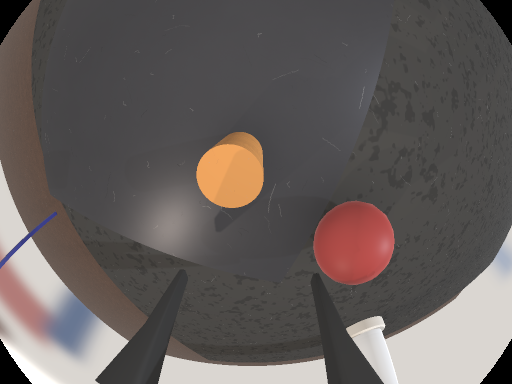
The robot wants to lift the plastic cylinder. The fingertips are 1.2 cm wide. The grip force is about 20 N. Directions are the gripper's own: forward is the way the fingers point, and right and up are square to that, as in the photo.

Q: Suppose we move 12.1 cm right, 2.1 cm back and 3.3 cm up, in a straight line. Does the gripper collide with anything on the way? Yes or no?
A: Yes

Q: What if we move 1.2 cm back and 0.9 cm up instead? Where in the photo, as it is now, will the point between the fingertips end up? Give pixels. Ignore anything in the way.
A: (246, 284)

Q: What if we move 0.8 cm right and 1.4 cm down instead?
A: (259, 289)
